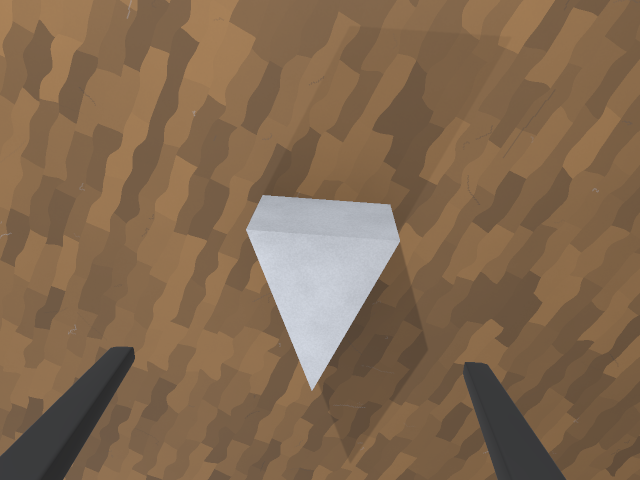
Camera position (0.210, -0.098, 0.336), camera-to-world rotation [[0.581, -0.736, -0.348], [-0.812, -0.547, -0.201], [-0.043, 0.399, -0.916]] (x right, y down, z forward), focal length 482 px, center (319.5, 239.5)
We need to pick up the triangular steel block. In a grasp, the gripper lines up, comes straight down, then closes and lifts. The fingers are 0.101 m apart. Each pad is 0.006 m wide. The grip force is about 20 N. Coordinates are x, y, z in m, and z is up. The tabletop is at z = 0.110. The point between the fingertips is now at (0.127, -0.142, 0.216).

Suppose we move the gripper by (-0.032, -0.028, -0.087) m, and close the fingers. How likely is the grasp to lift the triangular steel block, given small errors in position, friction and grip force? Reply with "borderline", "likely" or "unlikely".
borderline

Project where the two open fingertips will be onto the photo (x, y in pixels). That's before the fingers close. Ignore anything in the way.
(222, 315) and (422, 324)
